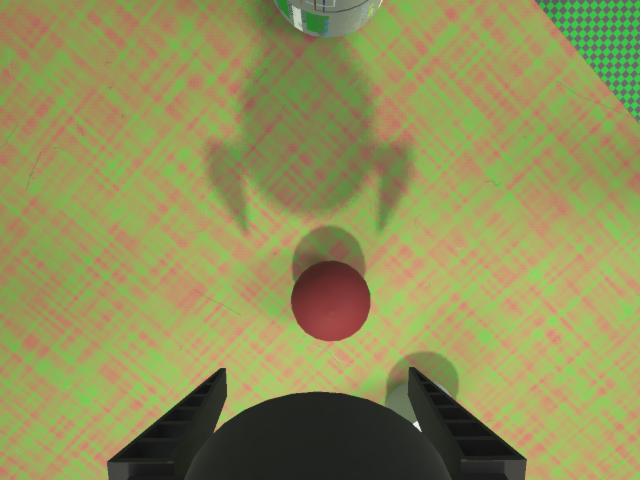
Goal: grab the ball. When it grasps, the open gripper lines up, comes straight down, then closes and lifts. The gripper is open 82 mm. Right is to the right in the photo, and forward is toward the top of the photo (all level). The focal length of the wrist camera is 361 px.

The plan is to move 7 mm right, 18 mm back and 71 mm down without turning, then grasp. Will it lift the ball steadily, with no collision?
No

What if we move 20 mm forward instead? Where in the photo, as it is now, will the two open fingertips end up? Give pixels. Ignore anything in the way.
(224, 339) and (409, 338)

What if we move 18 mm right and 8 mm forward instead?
(266, 366) and (448, 365)

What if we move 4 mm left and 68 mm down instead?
(246, 322) and (374, 322)

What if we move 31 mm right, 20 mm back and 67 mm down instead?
(302, 353) and (429, 352)
